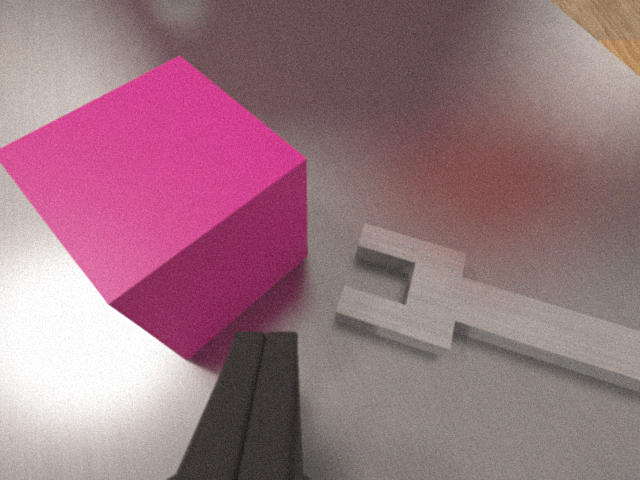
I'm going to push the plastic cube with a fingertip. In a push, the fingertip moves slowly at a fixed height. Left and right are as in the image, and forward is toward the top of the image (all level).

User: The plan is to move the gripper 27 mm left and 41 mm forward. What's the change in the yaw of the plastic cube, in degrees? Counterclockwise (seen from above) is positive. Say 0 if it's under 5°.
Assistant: 0

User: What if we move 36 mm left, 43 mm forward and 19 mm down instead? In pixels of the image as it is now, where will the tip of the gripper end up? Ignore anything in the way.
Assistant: (173, 237)

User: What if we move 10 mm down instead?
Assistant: (271, 367)

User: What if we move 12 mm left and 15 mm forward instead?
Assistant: (222, 297)

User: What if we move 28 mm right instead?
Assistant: (385, 359)

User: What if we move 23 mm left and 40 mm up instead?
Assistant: (73, 298)

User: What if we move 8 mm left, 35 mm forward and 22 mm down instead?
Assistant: (256, 264)
